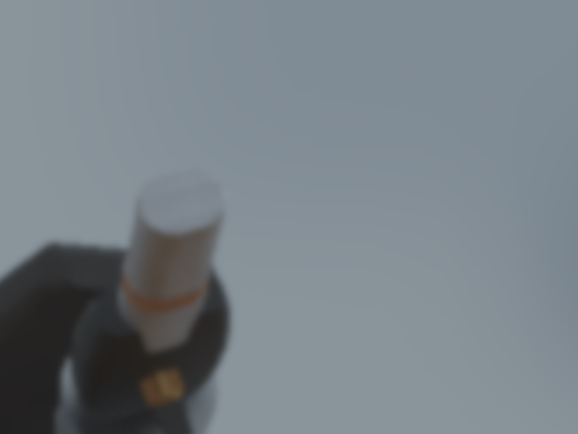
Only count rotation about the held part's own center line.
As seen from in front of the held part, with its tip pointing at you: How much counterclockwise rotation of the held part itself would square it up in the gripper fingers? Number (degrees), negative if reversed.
-15
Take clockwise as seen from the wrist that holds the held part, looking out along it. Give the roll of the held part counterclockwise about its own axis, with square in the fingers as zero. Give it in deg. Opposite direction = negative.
-15
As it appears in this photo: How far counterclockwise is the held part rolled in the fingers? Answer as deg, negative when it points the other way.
15
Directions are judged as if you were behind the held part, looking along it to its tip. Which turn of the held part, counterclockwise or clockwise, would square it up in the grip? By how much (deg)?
counterclockwise, 15°
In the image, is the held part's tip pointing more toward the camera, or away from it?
toward
